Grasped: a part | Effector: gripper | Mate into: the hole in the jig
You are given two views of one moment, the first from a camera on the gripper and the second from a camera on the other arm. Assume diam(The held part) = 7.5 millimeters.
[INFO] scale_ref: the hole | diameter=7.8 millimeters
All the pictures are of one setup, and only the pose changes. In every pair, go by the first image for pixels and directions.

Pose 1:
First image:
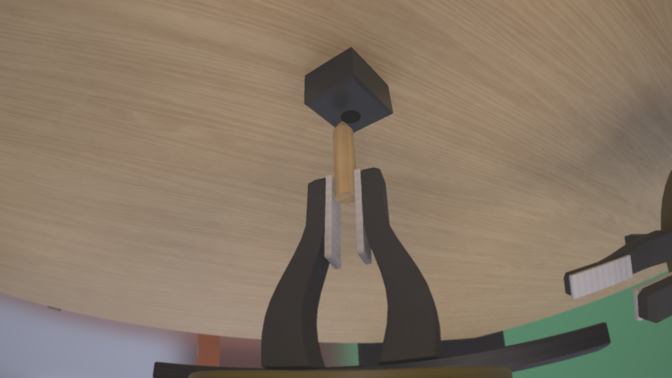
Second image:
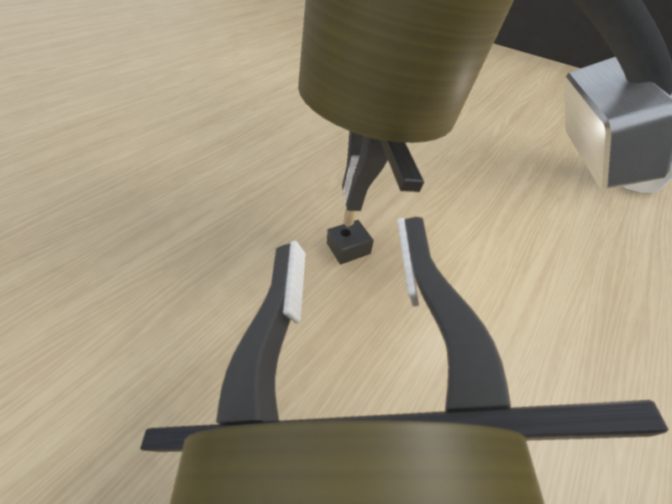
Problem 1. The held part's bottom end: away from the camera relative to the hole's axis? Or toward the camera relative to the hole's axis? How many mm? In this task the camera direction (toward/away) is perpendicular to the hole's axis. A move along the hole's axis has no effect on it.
1 mm toward
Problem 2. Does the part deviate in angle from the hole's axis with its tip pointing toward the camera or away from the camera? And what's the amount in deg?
2° away

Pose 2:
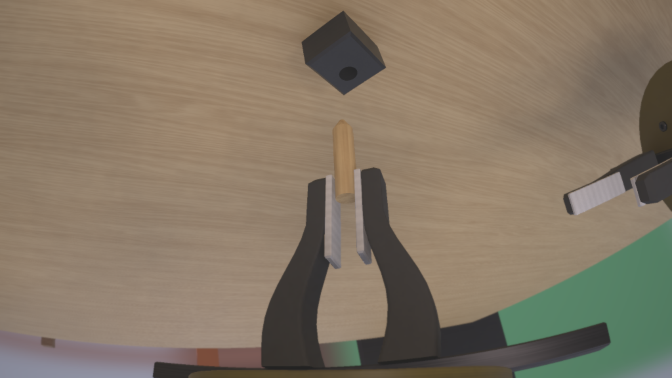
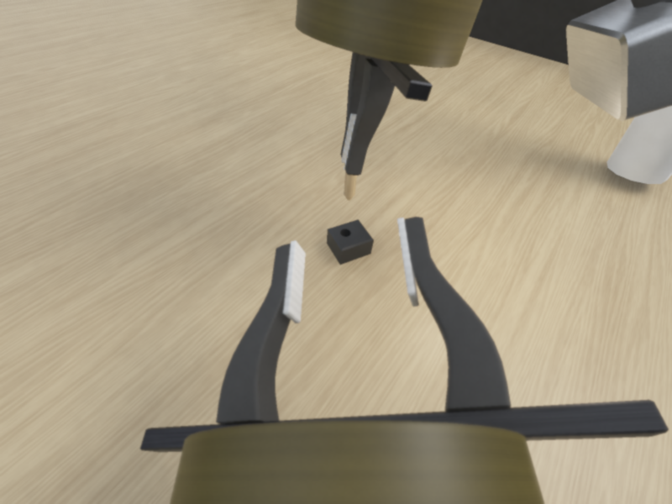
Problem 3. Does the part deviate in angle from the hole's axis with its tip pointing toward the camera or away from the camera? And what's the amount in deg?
1° toward
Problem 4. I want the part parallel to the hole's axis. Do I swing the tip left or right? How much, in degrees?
7° left

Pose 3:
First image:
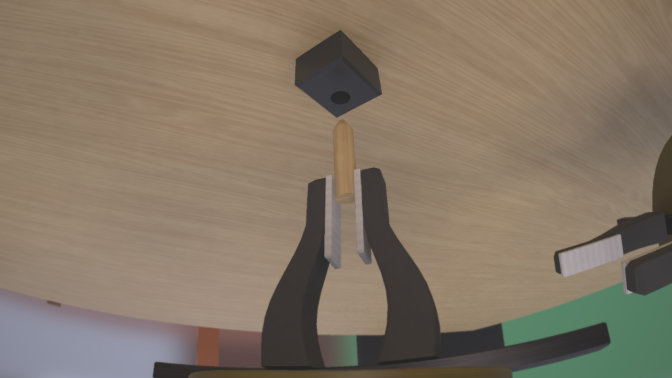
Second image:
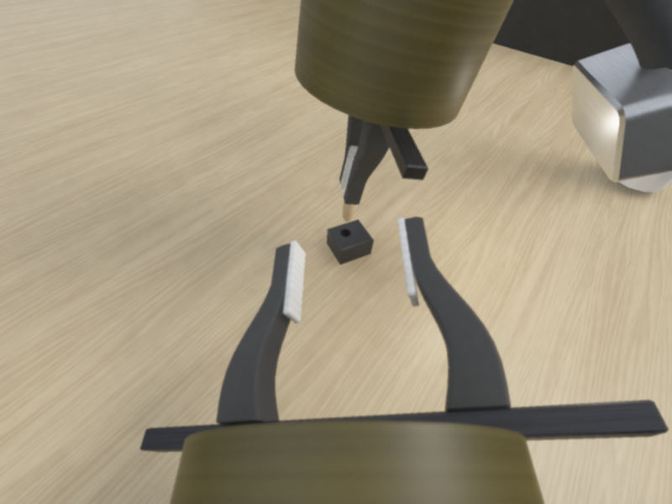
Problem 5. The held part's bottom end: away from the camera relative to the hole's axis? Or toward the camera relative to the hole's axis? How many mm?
0 mm
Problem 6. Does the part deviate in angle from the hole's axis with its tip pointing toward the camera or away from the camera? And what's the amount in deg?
0°
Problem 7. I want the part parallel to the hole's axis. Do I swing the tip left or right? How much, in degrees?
0°

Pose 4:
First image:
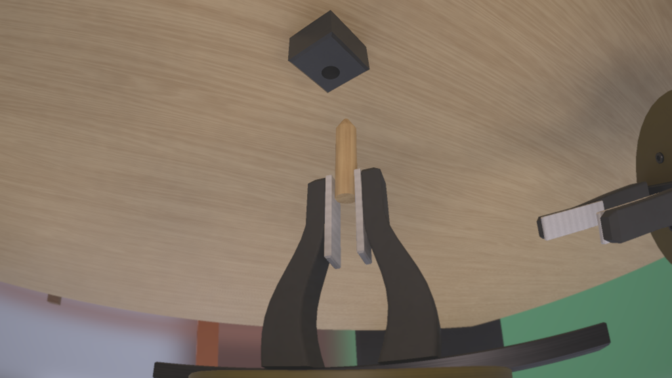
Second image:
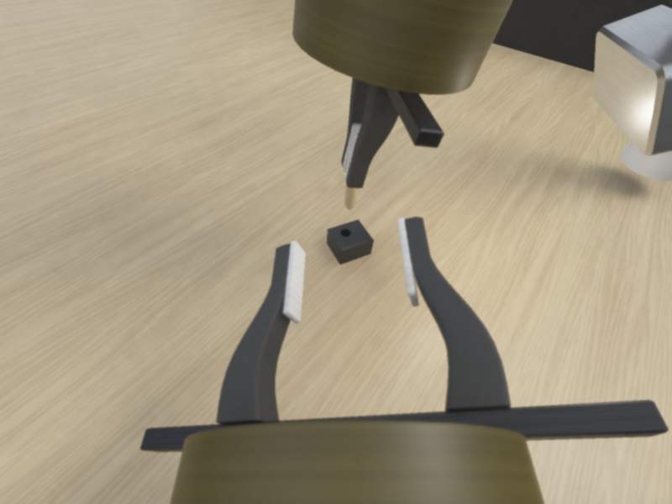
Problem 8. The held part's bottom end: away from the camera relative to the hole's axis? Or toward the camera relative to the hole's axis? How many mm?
1 mm toward
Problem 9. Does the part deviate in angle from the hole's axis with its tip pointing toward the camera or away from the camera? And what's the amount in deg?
1° toward
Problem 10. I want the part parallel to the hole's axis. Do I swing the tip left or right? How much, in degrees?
3° left

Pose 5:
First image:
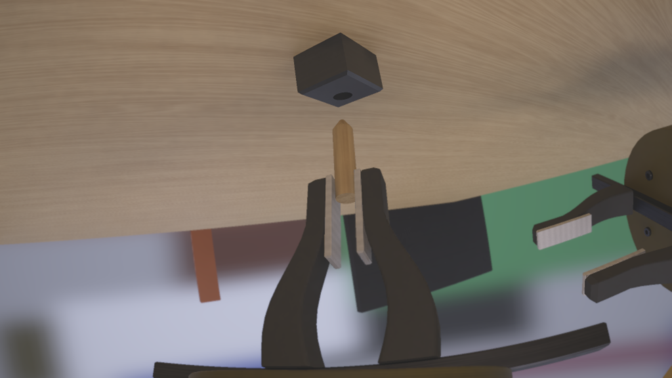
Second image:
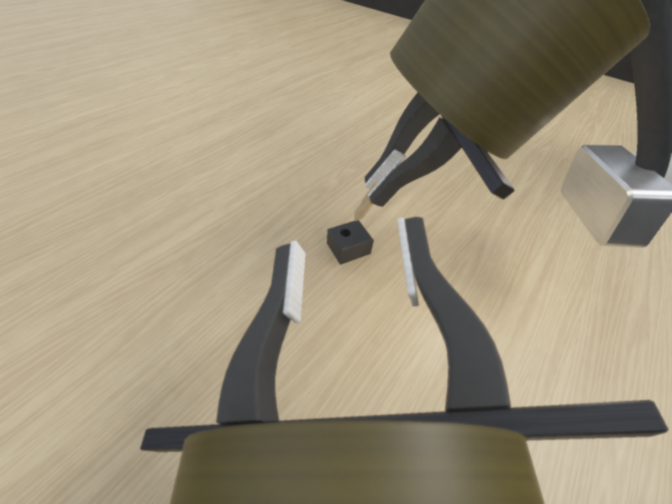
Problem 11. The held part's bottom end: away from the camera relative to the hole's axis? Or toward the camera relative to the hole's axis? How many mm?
6 mm toward
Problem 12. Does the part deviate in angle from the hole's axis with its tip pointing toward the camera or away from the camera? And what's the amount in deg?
22° away
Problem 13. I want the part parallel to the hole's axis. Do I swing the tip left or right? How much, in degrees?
4° left

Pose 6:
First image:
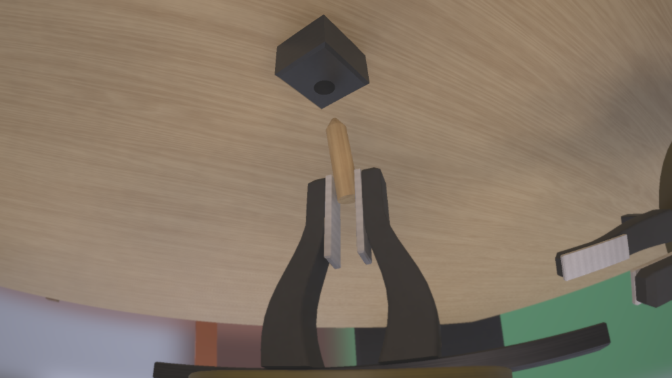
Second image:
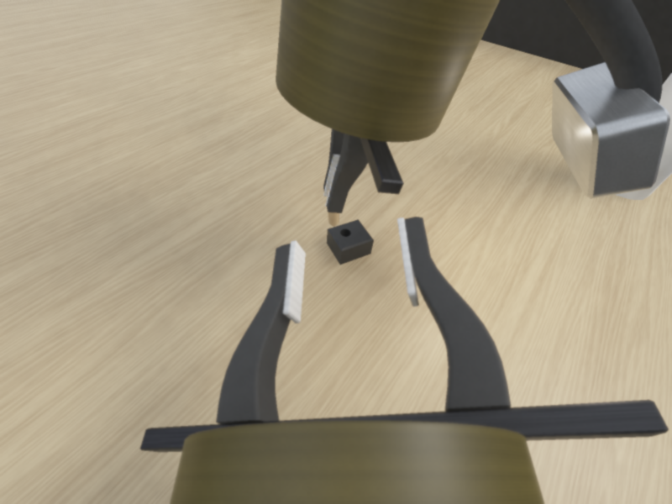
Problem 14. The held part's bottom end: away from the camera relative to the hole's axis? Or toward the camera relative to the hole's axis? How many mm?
8 mm away
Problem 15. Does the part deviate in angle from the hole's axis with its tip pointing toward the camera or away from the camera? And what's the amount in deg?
2° toward
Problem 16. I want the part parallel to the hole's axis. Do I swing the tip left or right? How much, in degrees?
6° right
